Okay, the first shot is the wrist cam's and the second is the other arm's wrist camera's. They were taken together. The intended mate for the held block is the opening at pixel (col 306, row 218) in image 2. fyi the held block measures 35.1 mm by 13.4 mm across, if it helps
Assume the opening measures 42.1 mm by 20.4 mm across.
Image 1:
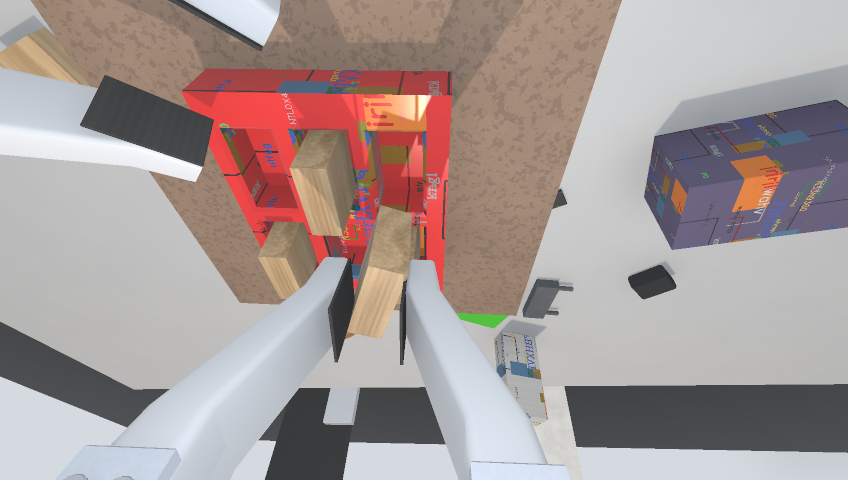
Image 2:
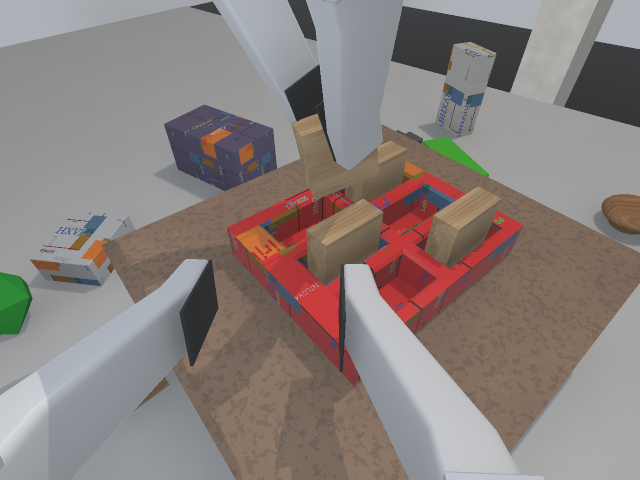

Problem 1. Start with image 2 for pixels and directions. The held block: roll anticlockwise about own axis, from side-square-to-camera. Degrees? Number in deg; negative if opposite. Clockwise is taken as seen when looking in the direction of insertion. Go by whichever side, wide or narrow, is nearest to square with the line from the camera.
18

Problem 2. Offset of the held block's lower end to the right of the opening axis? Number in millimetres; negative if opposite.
18.7

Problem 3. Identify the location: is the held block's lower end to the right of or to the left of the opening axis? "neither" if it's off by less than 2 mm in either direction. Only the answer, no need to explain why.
Right

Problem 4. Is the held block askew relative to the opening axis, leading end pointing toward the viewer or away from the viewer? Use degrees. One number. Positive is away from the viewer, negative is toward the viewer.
4

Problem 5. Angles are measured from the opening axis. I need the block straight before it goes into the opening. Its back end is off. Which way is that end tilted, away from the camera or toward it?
Toward the camera.

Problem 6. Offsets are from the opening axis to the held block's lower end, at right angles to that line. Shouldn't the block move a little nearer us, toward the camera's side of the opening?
Yes

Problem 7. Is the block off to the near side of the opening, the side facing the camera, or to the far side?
far

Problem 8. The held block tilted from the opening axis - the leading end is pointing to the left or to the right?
Right

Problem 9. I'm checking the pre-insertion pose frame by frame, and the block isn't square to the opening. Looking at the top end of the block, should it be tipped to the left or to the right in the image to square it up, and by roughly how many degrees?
To the right, about 9°

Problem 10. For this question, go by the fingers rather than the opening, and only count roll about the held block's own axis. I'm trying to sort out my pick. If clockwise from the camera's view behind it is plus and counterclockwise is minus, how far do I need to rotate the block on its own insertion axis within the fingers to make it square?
-18°

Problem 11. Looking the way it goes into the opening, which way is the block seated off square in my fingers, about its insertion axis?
Clockwise

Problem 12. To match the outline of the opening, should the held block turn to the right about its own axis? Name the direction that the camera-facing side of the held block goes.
Yes

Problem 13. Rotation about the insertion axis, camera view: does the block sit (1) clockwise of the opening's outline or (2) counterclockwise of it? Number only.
1
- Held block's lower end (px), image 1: x=385, y=241
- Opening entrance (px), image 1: x=398, y=177
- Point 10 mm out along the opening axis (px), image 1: x=396, y=193
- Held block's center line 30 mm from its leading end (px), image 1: x=377, y=292
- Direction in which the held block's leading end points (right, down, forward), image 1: [0.02, -0.61, 0.80]
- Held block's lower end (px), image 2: x=342, y=179
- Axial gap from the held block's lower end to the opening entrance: 18.4 mm
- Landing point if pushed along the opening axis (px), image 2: x=341, y=207
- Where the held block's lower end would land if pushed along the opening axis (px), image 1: x=390, y=212
